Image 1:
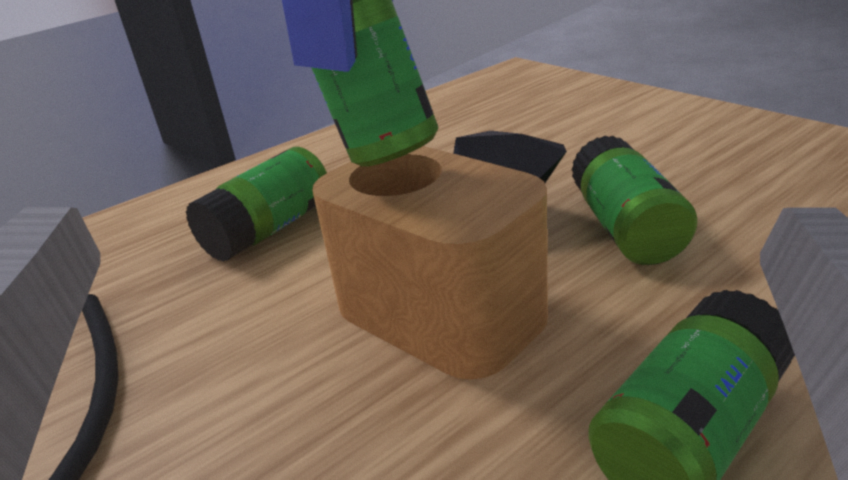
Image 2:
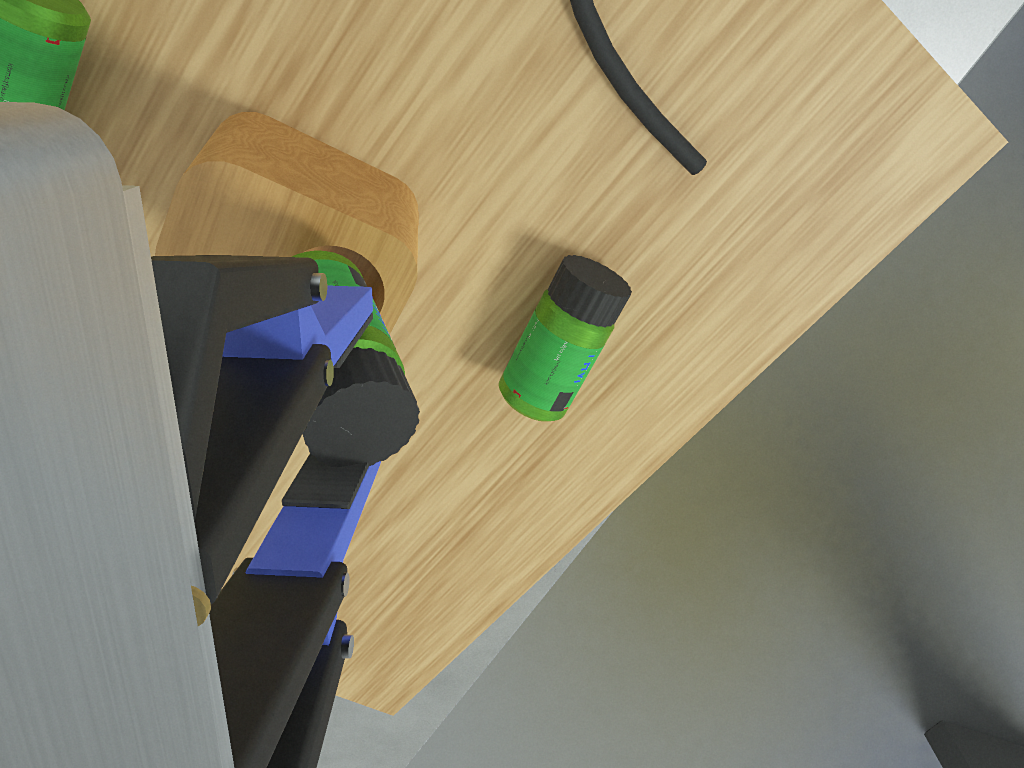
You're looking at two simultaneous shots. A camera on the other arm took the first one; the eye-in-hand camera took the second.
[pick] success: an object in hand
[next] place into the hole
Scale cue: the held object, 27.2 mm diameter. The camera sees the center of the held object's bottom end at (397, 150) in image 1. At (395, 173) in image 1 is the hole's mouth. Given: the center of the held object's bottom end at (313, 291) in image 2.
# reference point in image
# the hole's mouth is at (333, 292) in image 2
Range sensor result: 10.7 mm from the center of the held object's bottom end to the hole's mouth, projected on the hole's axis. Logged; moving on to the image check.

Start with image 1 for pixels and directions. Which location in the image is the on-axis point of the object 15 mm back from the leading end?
(377, 100)

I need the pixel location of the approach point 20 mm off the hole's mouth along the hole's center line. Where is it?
(386, 111)

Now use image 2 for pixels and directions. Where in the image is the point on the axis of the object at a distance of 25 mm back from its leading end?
(333, 346)

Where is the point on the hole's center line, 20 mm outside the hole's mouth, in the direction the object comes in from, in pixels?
(326, 327)

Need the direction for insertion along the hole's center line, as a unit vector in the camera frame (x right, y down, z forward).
[-0.09, -0.56, 0.82]

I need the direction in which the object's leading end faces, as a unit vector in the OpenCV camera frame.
[-0.38, -0.63, 0.68]

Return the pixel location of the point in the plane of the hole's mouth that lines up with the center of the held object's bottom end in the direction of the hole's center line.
(317, 273)

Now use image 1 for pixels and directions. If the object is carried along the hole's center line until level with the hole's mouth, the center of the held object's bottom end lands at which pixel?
(401, 183)

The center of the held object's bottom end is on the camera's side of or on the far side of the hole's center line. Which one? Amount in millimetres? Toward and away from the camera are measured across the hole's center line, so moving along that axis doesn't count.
6.9 mm to the camera's side

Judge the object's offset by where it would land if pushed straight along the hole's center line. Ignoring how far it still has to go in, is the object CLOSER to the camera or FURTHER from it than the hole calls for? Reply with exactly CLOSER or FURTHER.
CLOSER

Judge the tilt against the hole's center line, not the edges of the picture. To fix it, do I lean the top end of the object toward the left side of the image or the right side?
Right side

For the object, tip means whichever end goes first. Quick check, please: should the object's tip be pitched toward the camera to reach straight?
No

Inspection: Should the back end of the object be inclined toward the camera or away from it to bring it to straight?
The back end should be inclined 13° toward the camera.
